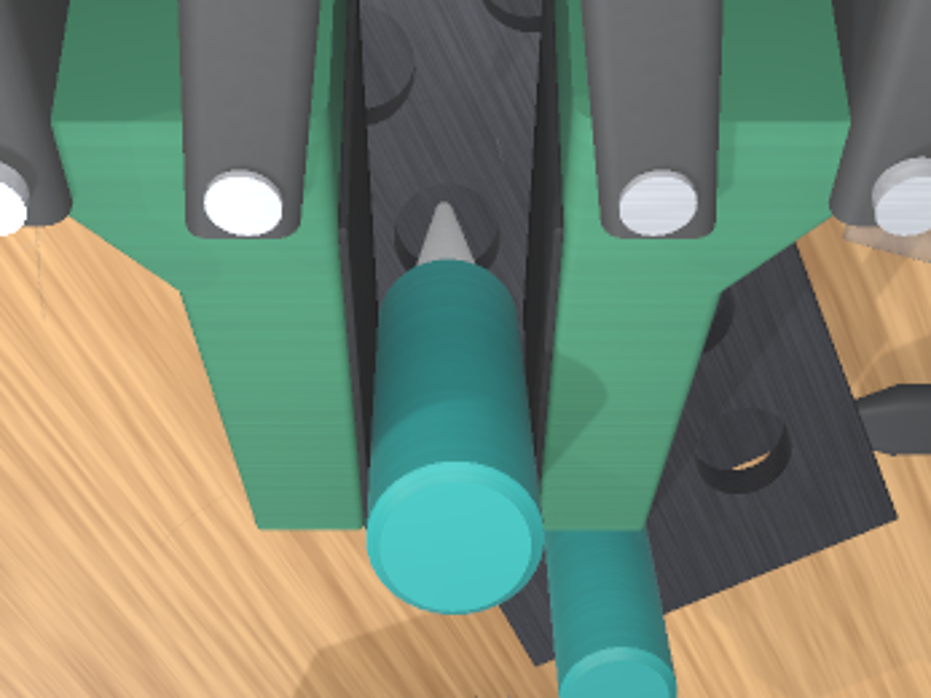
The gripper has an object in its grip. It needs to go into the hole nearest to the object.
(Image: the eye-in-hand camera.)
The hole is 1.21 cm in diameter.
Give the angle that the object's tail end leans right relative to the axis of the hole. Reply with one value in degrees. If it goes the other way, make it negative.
1
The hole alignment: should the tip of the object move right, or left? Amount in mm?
0 mm
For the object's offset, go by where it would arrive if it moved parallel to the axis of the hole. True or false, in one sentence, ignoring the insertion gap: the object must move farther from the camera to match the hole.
True, it must move farther from the camera.
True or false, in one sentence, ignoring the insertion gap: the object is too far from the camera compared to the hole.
False, it is not too far from the camera.
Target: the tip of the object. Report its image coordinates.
(444, 210)
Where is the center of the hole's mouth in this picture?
(447, 237)
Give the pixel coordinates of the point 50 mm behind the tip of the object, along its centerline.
(451, 433)
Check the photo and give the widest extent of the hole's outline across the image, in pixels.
107 px
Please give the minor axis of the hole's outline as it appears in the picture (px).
105 px
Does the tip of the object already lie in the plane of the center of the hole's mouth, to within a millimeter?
no
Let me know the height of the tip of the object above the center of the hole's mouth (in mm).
8 mm
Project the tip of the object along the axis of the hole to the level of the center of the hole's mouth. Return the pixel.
(444, 185)
